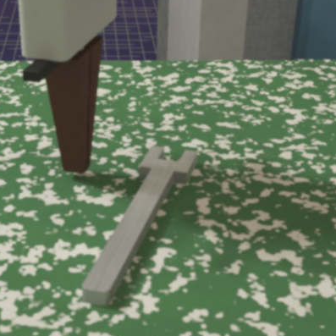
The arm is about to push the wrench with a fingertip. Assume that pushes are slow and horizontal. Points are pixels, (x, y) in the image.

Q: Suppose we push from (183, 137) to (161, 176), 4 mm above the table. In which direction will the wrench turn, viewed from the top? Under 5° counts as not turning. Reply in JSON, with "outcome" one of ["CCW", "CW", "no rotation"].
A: {"outcome": "no rotation"}
